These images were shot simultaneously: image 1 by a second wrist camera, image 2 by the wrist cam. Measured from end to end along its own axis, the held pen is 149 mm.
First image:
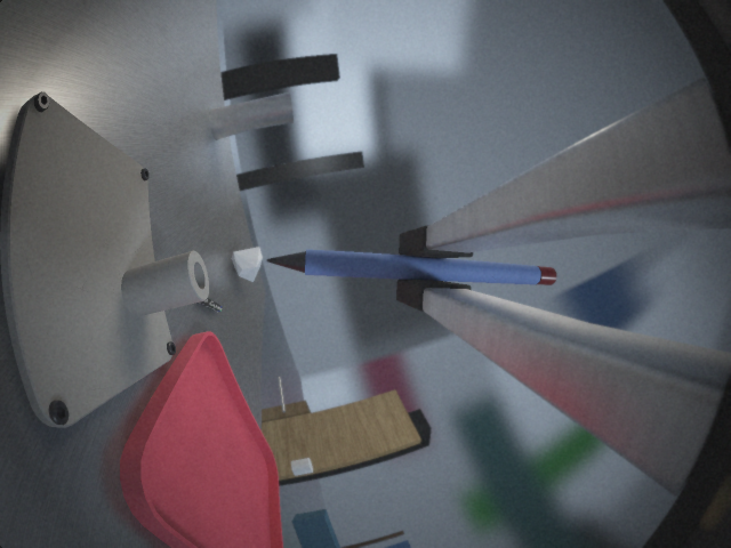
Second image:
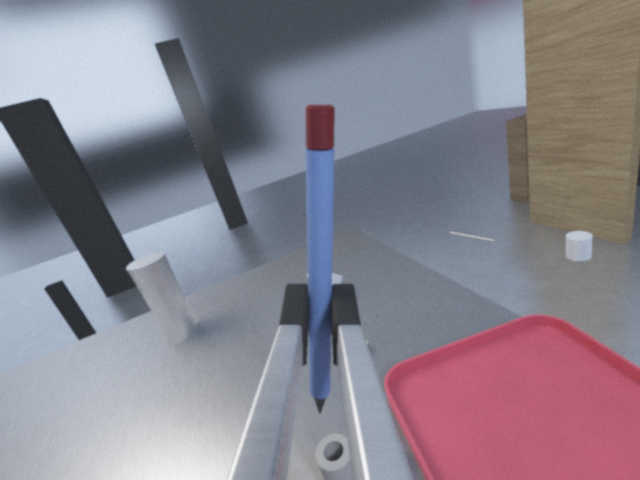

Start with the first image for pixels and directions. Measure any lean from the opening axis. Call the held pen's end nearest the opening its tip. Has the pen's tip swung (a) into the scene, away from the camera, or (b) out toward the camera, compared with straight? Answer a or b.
a

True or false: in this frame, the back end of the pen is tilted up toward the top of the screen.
False

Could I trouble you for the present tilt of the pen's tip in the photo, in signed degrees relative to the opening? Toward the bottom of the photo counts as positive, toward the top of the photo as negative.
-15°

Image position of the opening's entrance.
[199, 275]

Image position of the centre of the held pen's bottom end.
[266, 260]

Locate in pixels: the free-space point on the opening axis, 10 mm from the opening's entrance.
[221, 270]

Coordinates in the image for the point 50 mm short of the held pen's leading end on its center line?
[387, 266]

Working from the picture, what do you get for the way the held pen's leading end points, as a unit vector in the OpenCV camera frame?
[-0.98, -0.05, -0.19]

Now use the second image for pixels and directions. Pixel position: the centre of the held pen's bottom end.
[319, 412]

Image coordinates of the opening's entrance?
[333, 450]

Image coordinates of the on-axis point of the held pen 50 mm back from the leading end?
[319, 336]

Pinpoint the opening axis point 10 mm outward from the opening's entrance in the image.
[328, 438]

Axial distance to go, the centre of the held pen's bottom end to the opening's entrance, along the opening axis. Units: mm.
29.9 mm

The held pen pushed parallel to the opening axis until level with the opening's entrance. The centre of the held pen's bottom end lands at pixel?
[334, 450]

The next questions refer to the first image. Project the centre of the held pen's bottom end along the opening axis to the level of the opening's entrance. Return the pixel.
[200, 276]

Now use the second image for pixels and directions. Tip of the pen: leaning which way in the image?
Left
